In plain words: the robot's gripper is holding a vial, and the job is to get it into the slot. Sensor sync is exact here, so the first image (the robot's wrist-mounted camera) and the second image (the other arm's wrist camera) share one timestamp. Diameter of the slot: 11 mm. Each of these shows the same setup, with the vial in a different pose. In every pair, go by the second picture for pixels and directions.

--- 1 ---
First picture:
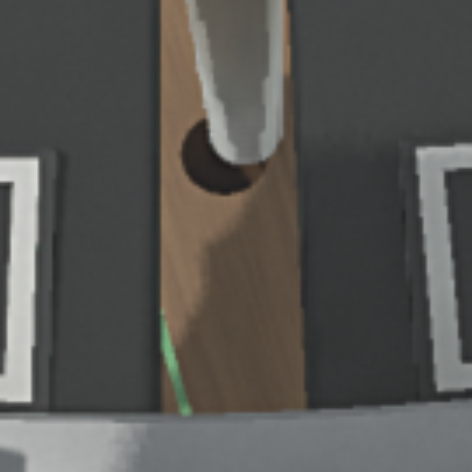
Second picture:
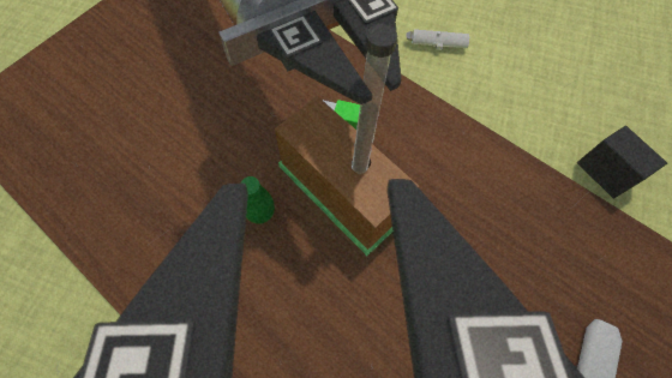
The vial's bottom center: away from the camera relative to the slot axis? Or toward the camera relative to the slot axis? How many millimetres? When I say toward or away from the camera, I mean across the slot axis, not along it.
Toward, 3.7 mm

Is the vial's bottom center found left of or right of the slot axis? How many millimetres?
Left, 0.4 mm
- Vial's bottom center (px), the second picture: (359, 167)
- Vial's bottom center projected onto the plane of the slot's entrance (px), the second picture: (359, 167)

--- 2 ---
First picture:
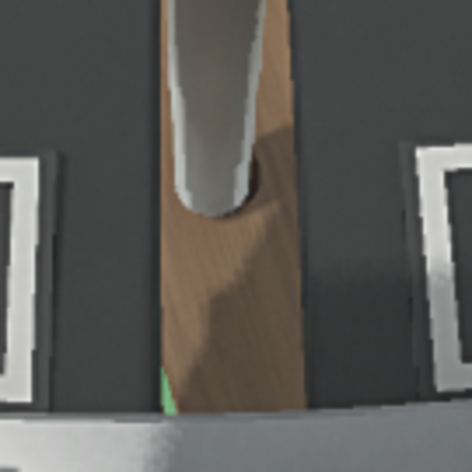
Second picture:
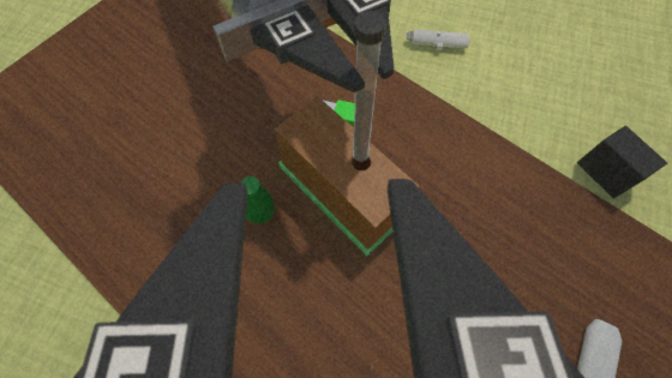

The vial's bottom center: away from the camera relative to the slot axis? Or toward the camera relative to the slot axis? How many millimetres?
Away, 2.5 mm

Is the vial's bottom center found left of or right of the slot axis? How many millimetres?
Left, 1.1 mm
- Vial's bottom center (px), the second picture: (360, 154)
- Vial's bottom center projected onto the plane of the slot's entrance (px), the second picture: (360, 157)

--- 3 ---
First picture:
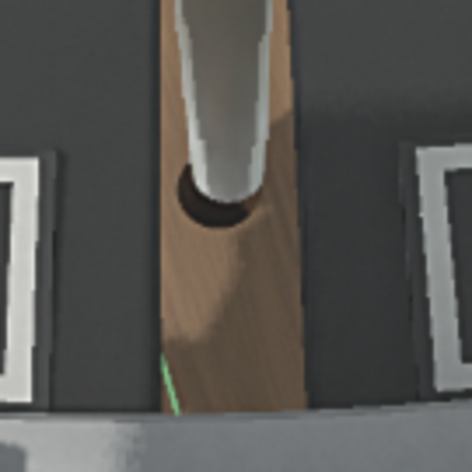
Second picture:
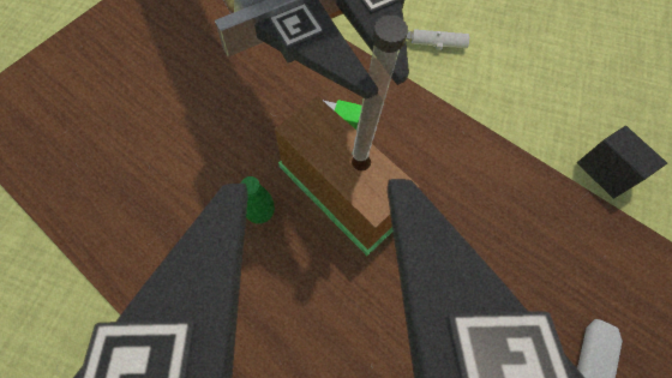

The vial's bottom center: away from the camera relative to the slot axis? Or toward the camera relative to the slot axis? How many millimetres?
Toward, 0.6 mm

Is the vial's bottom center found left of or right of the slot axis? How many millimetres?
Left, 1.3 mm
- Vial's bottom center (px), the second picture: (360, 154)
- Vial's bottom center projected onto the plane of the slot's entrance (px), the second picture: (359, 162)

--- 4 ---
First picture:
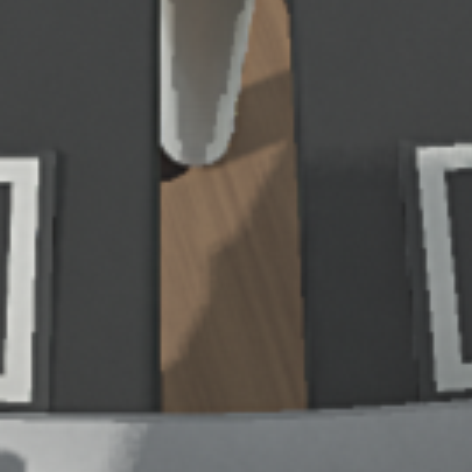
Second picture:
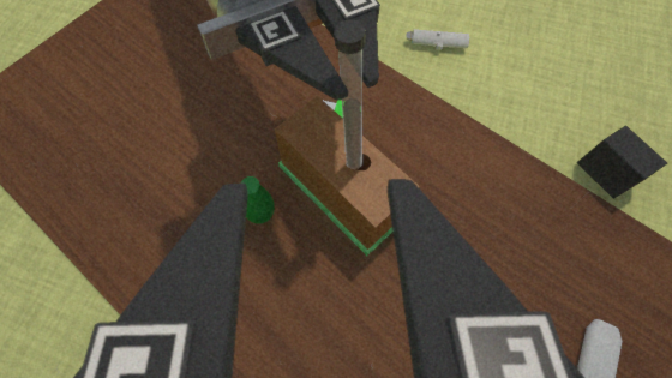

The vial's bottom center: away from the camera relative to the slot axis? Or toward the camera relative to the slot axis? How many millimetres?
Toward, 2.8 mm

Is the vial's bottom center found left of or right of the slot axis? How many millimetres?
Left, 4.0 mm
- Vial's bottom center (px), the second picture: (354, 163)
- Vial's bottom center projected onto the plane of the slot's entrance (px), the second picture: (353, 165)
